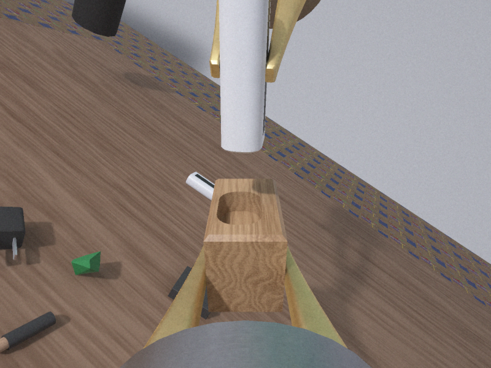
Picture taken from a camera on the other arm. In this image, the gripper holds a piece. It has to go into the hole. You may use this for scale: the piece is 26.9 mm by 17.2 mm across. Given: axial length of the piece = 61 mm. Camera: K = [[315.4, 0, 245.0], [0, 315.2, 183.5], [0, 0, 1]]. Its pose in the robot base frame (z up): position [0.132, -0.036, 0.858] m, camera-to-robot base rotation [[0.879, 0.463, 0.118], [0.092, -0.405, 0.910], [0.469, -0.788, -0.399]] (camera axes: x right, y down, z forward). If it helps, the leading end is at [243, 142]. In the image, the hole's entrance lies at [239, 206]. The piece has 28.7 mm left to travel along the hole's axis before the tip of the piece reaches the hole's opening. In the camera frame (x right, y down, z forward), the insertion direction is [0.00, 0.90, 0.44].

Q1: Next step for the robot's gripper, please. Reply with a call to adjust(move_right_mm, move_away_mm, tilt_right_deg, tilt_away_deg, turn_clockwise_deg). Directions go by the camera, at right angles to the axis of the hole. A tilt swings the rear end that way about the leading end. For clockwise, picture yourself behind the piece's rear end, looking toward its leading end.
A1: adjust(-1.9, -6.4, -1, 0, -8)

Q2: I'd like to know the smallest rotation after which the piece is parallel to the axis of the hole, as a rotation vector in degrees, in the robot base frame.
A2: [0, -1, 0]

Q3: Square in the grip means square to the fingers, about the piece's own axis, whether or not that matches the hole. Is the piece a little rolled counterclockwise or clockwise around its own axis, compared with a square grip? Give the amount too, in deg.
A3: 0 deg

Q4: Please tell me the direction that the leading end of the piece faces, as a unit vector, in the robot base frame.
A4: [0.45, 0.04, -0.89]

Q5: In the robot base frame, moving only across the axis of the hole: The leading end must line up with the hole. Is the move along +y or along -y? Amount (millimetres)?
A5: -y, 6.6 mm

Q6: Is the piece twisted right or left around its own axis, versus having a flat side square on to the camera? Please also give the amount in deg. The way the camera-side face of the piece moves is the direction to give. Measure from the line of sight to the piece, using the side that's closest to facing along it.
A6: Left, 8 deg
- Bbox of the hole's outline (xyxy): [216, 191, 262, 224]
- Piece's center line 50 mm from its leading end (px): [245, 14]
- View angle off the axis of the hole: 60 deg
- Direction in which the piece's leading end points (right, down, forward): [-0.02, 0.90, 0.44]
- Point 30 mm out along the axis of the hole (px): [239, 145]
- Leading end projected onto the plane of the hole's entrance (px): [243, 199]
